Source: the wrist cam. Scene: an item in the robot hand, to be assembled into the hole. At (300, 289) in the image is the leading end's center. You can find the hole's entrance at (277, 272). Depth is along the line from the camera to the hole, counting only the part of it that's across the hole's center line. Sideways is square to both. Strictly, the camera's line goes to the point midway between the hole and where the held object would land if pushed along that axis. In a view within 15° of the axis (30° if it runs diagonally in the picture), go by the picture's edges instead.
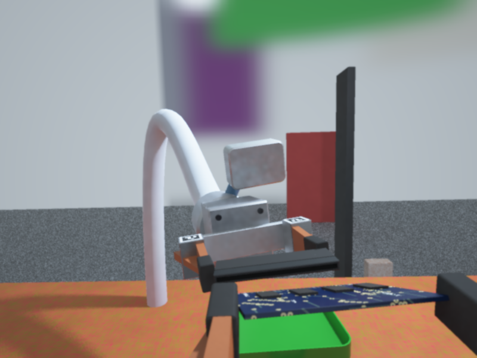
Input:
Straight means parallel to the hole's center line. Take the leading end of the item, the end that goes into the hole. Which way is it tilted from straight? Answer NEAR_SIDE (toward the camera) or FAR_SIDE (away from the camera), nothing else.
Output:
FAR_SIDE
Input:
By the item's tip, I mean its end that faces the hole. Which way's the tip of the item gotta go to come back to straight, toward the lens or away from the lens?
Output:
Toward
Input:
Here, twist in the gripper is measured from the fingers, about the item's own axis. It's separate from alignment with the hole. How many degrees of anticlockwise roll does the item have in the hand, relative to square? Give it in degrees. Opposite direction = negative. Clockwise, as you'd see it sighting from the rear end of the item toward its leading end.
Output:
1.2
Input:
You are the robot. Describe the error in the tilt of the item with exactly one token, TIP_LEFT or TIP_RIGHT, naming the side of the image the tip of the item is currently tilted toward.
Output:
TIP_LEFT
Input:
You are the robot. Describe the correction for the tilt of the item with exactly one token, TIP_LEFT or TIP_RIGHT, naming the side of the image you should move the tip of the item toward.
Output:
TIP_RIGHT
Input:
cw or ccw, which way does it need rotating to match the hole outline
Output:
ccw
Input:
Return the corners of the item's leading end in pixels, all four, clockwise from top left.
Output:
(233, 293), (363, 282), (364, 286), (233, 297)
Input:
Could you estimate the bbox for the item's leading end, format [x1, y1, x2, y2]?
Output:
[233, 282, 364, 297]
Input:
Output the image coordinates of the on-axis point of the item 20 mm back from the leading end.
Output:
(316, 295)
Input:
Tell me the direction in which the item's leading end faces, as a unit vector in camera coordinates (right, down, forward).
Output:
[-0.11, 0.27, 0.96]
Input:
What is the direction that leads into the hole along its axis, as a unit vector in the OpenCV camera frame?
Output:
[-0.01, -0.05, 1.00]
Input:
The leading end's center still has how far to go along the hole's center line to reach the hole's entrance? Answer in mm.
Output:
22 mm
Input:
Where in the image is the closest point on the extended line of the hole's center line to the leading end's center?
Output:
(283, 291)
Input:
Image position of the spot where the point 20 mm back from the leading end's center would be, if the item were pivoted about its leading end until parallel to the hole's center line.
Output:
(312, 313)
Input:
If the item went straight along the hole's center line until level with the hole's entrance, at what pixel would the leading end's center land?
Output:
(291, 271)
